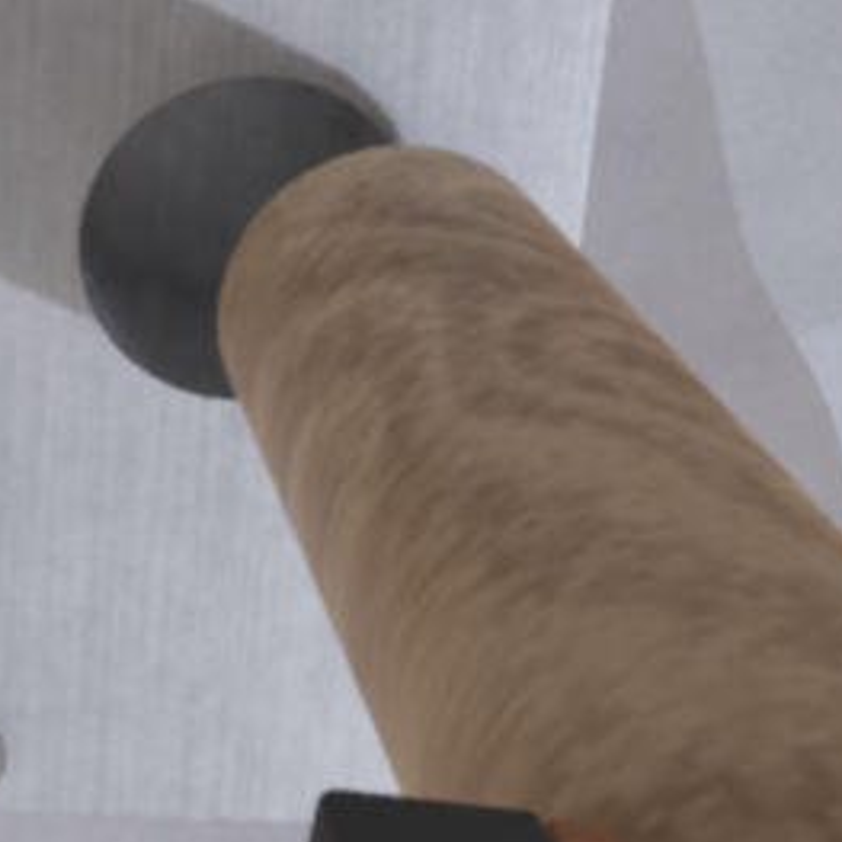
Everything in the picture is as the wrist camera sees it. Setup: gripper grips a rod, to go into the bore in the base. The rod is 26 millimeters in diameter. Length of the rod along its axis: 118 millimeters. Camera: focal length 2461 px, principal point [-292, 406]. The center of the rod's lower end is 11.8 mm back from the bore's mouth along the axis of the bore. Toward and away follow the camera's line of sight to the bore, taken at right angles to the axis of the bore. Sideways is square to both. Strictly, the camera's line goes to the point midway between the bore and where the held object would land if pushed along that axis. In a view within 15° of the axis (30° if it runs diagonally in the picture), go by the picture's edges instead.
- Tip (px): [391, 312]
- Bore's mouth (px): [248, 241]
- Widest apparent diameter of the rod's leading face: 354 px
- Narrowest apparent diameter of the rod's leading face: 318 px
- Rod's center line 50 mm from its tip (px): [570, 590]
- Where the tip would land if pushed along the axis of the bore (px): [363, 267]
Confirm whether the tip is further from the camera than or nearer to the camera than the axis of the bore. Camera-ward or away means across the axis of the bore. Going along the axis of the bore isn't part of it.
Further
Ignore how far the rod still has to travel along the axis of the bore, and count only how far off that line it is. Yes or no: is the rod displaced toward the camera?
No
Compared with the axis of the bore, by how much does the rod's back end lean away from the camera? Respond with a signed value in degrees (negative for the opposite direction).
1
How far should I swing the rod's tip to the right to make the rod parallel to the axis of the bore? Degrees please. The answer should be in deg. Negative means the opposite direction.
0
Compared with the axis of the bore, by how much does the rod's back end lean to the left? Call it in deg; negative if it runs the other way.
0
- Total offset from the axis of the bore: 9.5 mm
